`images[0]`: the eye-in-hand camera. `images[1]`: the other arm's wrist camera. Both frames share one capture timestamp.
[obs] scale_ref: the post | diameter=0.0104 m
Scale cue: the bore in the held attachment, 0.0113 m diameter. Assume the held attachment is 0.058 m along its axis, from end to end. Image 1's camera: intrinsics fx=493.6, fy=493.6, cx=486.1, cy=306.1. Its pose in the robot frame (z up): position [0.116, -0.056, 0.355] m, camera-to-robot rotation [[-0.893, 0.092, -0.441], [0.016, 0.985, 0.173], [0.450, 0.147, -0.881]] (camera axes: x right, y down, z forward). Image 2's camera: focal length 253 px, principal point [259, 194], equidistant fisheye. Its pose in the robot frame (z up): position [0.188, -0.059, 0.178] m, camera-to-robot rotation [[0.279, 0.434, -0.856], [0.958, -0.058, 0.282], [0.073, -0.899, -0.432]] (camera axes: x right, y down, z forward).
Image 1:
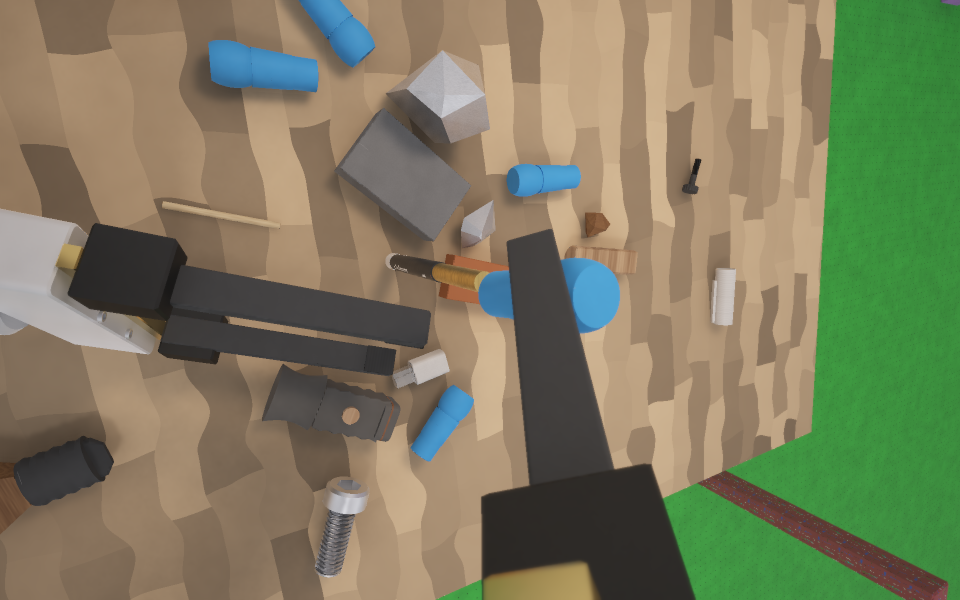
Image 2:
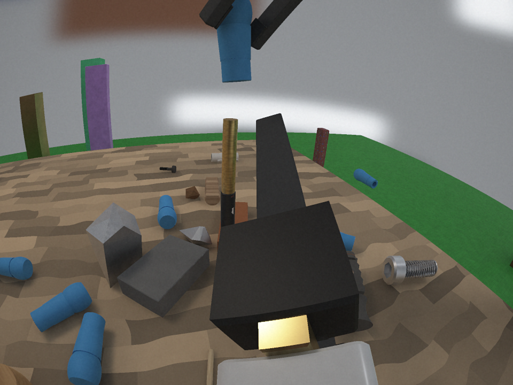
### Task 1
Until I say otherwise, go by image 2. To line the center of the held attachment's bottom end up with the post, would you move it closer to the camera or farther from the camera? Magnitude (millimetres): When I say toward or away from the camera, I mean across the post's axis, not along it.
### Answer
Farther, 6.7 mm
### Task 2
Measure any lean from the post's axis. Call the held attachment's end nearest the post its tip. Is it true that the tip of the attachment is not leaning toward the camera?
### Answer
No
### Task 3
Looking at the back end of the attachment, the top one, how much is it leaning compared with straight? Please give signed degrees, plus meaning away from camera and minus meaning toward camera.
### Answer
+3.2°
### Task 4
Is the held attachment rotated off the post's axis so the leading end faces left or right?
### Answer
Right
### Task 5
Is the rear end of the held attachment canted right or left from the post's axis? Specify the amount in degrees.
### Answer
Left, 6.9 degrees
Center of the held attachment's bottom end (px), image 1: [497, 294]
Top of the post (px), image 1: [484, 282]
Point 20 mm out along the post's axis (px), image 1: [505, 287]
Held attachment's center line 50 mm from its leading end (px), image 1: [579, 295]
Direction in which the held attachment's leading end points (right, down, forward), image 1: [-0.51, -0.03, 0.86]
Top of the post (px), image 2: [230, 119]
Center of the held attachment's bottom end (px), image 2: [236, 81]
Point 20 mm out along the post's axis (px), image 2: [232, 90]
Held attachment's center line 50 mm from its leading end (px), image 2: [232, 9]
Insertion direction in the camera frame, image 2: [-0.07, 0.90, 0.43]
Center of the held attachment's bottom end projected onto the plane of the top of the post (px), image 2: [234, 121]
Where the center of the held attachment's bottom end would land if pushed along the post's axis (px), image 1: [470, 286]
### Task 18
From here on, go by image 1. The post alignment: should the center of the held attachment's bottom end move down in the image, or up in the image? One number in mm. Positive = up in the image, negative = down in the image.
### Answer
3.5
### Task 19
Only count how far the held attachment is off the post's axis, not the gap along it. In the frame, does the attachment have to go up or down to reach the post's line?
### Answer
It has to go up in the frame.
